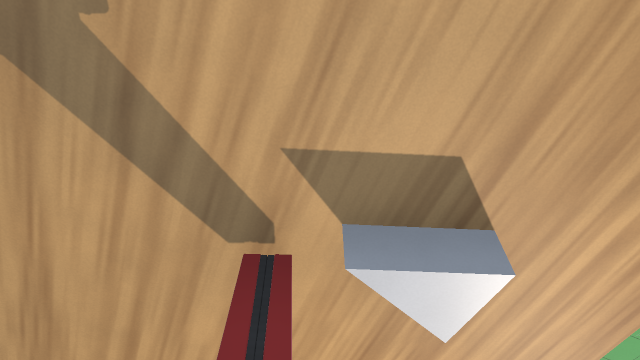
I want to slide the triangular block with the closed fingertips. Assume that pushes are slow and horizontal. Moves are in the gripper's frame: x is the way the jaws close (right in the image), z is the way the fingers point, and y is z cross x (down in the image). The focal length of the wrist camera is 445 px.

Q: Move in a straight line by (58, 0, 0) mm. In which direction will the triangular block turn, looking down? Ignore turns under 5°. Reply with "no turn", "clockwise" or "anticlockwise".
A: clockwise
